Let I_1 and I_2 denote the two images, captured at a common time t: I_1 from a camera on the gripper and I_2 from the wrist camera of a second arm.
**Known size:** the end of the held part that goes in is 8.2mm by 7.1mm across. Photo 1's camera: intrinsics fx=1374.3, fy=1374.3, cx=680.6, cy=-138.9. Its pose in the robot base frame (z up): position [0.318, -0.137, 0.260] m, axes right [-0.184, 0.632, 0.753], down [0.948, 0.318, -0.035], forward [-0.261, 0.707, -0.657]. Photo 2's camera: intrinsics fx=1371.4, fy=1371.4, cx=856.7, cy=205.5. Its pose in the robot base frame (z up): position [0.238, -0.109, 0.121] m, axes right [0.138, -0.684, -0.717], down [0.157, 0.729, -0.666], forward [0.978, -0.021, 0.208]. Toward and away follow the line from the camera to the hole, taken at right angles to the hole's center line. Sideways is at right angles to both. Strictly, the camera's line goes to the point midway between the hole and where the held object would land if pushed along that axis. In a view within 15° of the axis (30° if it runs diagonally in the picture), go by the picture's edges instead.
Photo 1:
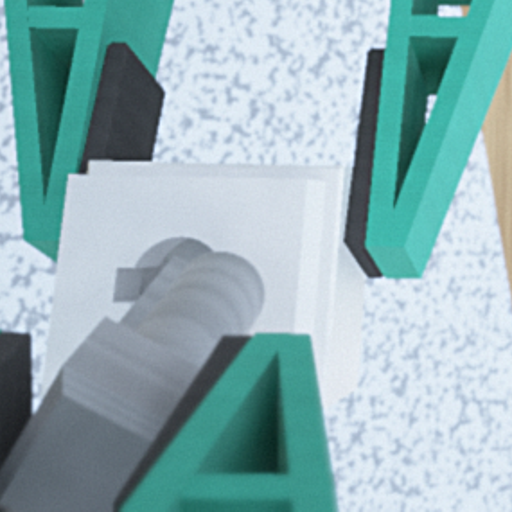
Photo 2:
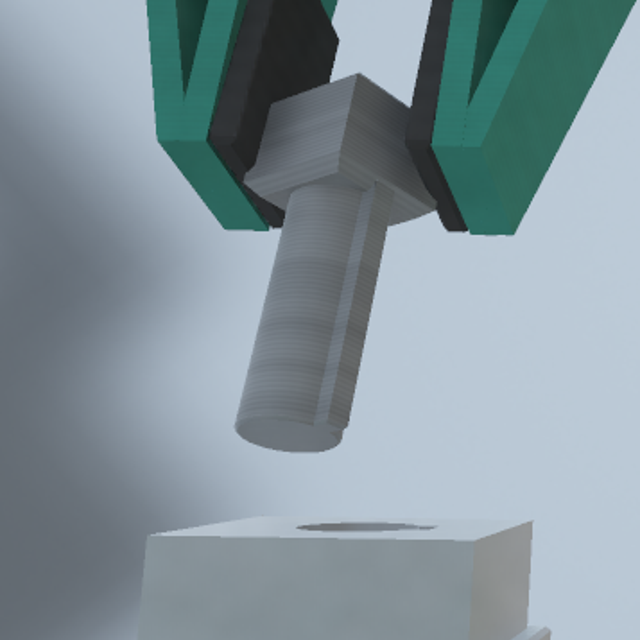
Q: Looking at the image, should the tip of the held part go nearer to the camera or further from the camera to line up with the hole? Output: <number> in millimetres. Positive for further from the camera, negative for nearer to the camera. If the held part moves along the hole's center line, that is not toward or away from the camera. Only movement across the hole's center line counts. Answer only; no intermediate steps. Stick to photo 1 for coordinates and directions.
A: 5.3
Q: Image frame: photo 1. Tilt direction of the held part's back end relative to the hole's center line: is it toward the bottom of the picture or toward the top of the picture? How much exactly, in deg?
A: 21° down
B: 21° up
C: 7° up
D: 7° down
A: A
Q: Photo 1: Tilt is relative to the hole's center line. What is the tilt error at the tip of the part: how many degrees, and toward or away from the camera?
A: 3° toward the camera
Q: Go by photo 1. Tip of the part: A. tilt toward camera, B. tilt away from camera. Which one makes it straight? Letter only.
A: B
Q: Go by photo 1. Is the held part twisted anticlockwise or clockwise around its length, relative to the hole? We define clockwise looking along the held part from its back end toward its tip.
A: clockwise
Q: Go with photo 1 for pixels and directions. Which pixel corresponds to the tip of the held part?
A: [221, 292]
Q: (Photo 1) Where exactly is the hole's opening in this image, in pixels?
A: [176, 286]
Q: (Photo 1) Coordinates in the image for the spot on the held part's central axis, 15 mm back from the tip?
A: [157, 382]
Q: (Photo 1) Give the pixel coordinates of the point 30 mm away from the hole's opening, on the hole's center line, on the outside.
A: [29, 305]
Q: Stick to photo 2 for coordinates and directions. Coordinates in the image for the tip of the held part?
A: [287, 436]
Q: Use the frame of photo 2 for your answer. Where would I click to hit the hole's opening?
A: [358, 526]
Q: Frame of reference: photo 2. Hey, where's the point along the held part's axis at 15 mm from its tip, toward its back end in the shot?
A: [329, 246]
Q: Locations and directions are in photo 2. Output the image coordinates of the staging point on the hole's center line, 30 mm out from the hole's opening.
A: [389, 101]
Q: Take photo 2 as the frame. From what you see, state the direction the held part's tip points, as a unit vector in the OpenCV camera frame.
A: [0.00, 0.87, -0.50]
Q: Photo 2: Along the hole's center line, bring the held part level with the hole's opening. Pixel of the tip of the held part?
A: [280, 525]
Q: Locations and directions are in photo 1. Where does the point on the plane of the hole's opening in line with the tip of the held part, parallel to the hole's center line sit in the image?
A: [241, 289]
